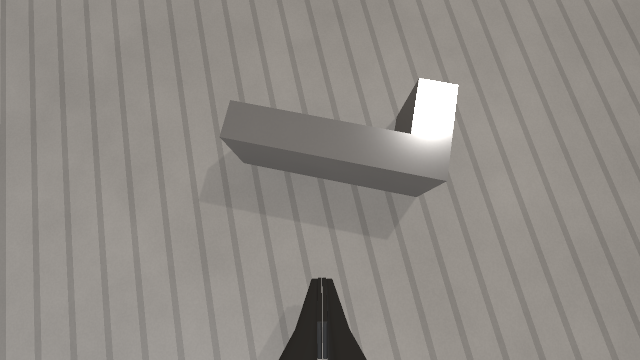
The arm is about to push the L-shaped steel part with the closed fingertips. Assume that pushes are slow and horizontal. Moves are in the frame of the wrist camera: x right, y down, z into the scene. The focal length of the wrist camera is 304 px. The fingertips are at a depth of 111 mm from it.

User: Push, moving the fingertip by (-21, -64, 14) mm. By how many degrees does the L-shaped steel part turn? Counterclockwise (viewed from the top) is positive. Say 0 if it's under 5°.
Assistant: -21

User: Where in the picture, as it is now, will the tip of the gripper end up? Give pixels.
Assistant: (269, 124)

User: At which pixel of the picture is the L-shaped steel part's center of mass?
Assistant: (352, 148)

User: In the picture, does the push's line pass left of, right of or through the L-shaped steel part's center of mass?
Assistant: Left of it

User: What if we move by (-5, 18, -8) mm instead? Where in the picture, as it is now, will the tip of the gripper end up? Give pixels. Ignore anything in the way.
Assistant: (307, 354)

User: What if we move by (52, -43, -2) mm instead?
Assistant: (466, 175)

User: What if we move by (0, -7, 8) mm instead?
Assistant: (321, 267)

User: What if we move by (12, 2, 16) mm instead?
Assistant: (350, 283)
